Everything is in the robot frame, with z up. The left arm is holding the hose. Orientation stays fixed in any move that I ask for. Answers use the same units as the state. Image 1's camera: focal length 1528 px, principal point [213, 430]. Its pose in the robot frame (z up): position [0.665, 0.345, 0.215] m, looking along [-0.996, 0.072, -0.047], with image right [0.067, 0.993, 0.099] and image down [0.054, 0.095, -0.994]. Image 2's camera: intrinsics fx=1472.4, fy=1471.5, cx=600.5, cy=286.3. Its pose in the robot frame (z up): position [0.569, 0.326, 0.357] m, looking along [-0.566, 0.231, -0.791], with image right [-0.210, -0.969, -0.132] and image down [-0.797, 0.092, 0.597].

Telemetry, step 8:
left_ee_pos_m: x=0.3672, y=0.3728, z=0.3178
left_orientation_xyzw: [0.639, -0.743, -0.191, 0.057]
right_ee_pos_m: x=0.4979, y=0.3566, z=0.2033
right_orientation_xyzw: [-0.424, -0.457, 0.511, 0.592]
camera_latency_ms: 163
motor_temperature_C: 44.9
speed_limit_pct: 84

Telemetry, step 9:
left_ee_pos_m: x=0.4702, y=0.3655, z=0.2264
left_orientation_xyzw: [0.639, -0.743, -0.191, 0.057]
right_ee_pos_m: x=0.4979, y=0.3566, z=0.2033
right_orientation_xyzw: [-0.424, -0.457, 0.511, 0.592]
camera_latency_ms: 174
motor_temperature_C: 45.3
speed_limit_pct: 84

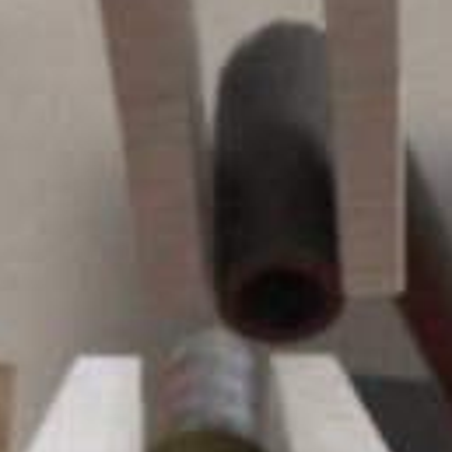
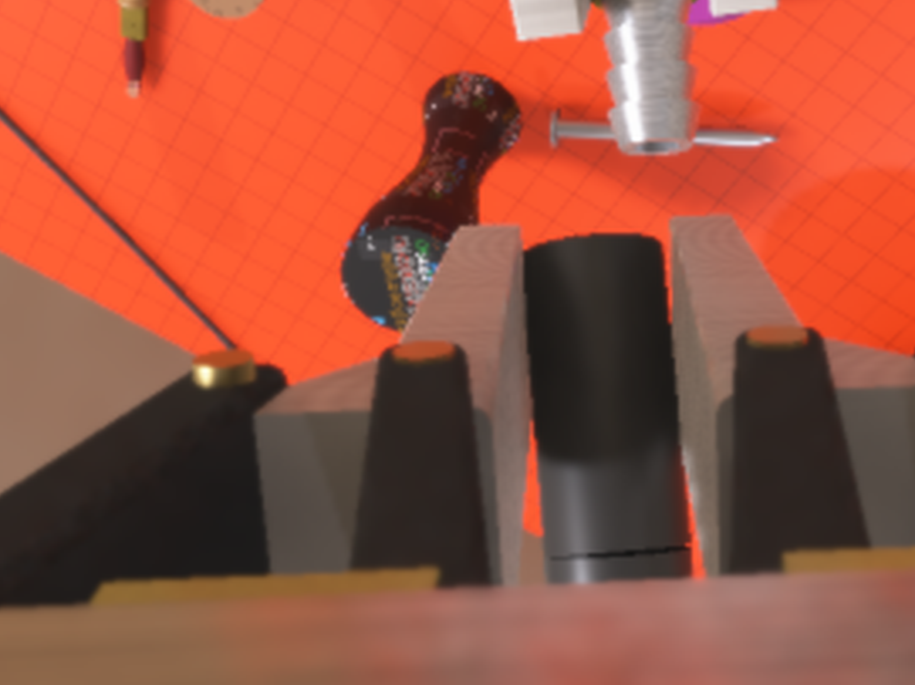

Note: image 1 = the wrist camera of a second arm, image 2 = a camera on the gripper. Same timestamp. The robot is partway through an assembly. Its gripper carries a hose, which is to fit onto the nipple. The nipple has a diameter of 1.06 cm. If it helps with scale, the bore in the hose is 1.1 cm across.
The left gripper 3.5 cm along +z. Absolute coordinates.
x=0.4702, y=0.3655, z=0.2614
